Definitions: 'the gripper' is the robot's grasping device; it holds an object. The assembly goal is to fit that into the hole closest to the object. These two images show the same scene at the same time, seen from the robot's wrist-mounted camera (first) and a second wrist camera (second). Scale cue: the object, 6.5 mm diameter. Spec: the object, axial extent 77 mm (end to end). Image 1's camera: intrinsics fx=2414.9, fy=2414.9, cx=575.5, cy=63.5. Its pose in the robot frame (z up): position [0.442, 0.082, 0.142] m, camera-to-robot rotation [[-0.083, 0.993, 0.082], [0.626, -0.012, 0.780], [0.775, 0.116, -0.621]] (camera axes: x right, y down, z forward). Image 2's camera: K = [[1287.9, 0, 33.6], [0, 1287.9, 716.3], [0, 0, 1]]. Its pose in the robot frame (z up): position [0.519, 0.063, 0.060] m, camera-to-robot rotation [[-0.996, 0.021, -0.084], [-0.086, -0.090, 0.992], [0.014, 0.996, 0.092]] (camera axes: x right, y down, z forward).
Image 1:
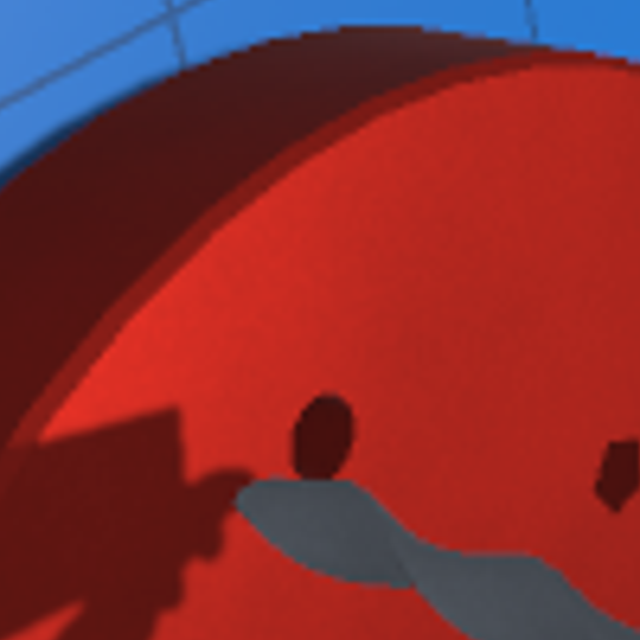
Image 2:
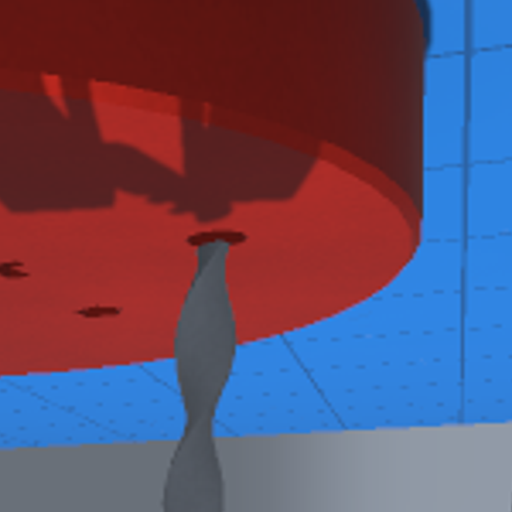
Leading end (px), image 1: x=267, y=498
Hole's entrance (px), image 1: x=322, y=438
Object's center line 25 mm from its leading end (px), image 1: x=544, y=616
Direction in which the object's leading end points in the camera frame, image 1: [-0.78, -0.19, 0.60]
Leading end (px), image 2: x=212, y=248
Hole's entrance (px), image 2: x=216, y=239
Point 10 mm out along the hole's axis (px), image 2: x=216, y=331
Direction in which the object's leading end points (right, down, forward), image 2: [0.06, -0.99, -0.10]
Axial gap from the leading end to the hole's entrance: 3.3 mm
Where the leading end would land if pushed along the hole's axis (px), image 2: x=212, y=216
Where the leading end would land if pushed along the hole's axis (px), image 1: x=235, y=487
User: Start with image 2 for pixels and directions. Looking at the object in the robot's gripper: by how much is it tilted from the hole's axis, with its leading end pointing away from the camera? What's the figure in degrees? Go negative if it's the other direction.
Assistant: 0
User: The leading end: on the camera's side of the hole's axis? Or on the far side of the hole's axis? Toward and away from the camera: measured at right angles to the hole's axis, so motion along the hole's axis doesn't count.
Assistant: Camera's side
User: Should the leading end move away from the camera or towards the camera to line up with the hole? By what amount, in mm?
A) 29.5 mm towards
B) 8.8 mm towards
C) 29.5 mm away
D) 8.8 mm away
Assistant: D
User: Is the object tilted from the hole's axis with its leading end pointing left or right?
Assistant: Right
